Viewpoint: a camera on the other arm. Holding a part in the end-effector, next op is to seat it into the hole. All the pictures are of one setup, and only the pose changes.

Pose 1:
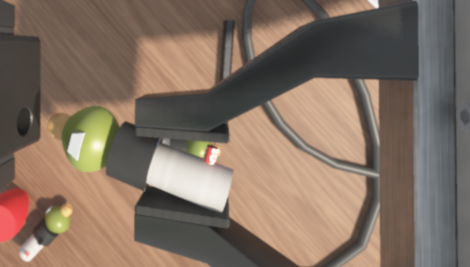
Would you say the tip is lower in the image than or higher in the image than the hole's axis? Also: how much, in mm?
0.4 mm higher

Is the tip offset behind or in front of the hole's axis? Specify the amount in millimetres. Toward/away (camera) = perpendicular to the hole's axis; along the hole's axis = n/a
1.7 mm behind
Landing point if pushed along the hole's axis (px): (28, 120)

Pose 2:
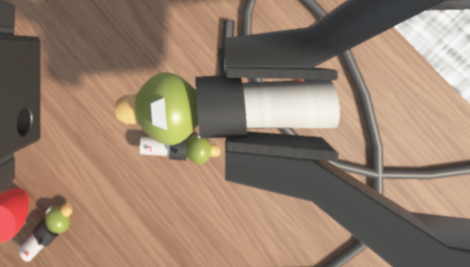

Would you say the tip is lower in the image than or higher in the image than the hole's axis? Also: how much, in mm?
4.9 mm higher
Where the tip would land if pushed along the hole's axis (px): (26, 103)
